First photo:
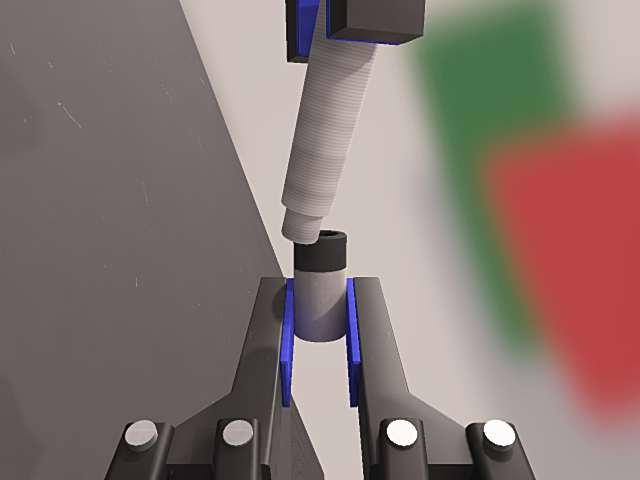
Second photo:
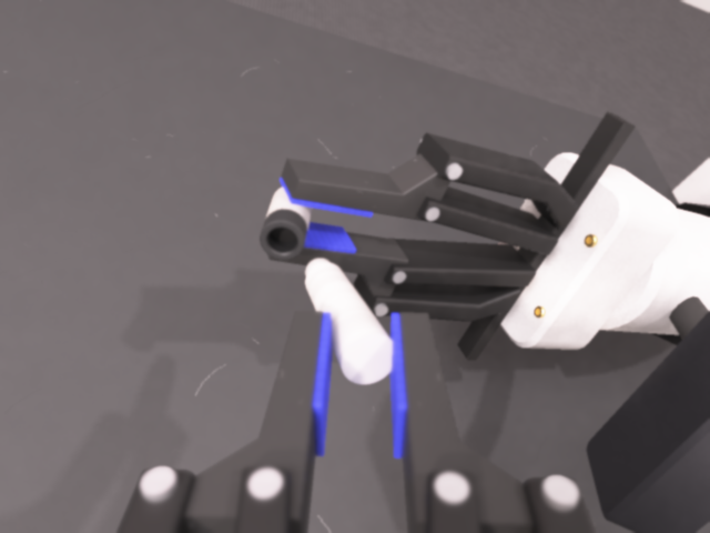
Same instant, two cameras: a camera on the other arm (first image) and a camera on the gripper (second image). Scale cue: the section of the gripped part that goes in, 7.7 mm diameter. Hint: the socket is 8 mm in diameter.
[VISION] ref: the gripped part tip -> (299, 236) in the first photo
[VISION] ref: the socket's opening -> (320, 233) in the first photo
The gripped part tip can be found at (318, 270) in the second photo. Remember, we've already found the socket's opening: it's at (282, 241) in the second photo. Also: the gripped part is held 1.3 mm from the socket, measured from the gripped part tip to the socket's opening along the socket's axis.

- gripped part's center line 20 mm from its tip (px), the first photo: (322, 141)
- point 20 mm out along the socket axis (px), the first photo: (320, 144)
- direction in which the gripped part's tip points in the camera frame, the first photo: [-0.23, 0.89, 0.39]
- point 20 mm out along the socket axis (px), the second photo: (270, 281)
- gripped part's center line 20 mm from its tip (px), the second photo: (337, 303)
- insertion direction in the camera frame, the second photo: [0.02, -0.53, 0.85]
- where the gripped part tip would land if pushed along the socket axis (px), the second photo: (319, 268)
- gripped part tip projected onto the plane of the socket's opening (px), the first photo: (299, 242)

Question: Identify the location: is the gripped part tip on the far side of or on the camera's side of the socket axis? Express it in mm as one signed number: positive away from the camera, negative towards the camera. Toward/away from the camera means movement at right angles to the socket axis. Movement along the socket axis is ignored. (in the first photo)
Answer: -12.2

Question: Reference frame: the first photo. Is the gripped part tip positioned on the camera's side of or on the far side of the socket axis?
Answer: camera's side

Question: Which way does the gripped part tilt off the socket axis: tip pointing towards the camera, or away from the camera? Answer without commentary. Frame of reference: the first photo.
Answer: away

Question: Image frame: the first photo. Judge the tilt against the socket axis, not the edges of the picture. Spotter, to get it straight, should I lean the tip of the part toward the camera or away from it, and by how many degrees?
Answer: Toward the camera, 14°

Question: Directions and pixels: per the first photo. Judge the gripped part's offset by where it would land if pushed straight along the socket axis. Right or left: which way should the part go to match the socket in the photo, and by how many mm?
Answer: Right, 4.5 mm

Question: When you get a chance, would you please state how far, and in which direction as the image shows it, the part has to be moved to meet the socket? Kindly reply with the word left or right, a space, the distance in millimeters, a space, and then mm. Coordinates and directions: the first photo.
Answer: right 4.5 mm

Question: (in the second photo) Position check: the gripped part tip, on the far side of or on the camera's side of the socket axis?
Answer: far side
